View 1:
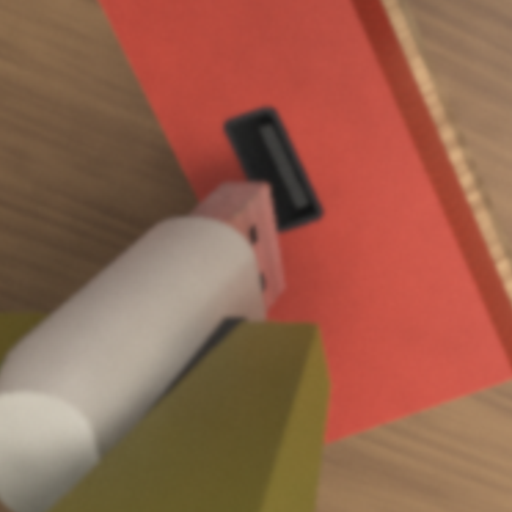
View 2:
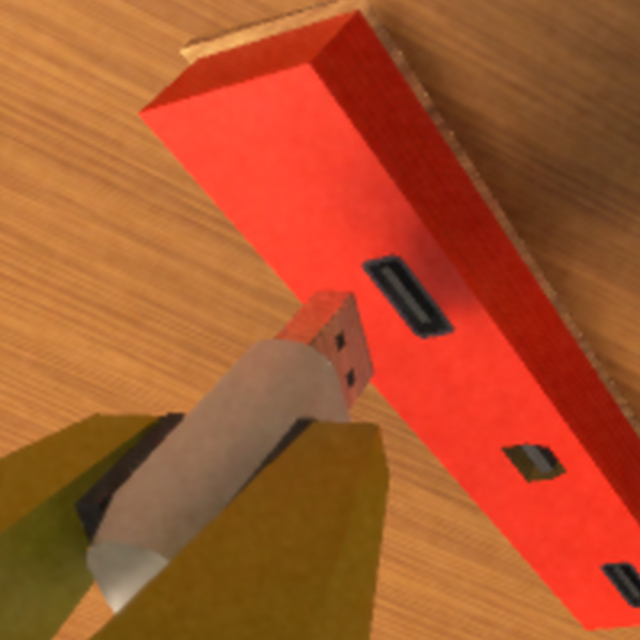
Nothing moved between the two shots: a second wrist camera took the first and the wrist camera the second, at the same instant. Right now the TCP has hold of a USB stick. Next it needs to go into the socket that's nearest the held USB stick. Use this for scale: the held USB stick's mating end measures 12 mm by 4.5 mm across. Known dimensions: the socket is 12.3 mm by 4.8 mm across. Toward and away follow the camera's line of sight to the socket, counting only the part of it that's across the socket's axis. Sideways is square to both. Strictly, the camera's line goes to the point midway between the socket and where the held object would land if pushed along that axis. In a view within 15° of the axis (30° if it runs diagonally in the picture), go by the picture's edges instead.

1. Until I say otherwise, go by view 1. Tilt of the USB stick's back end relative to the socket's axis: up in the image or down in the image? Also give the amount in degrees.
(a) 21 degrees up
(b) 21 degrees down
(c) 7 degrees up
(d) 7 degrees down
d
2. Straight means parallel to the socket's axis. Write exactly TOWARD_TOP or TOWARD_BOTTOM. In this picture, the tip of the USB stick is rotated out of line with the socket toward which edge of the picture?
TOWARD_TOP
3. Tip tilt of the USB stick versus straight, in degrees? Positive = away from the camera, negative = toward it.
-7°
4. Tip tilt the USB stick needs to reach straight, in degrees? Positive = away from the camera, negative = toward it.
+7°
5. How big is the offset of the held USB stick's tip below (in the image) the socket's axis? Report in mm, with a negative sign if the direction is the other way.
5
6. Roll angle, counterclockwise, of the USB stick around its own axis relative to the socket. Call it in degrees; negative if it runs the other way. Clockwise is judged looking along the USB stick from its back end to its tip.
-20
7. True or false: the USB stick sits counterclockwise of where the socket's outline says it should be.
False.
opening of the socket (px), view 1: (274, 170)
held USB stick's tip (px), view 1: (255, 236)
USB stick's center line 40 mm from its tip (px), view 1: (53, 448)
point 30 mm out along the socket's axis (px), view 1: (159, 230)
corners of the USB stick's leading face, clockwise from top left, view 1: (223, 181), (269, 182), (286, 288), (242, 288)
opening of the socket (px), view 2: (409, 298)
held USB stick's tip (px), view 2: (347, 332)
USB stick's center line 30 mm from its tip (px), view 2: (213, 500)
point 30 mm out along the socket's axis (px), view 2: (305, 473)
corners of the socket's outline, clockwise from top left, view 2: (366, 265), (397, 259), (450, 329), (420, 334)
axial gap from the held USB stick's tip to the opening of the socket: 12 mm
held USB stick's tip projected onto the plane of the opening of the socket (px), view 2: (387, 269)
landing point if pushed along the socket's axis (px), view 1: (292, 211)
